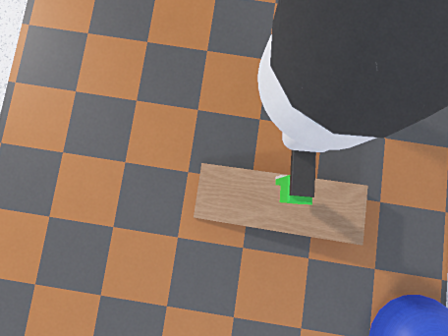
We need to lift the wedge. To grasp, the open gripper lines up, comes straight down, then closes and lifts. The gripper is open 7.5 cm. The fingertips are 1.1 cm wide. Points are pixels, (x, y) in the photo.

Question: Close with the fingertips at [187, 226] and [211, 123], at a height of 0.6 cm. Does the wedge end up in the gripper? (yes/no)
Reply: no
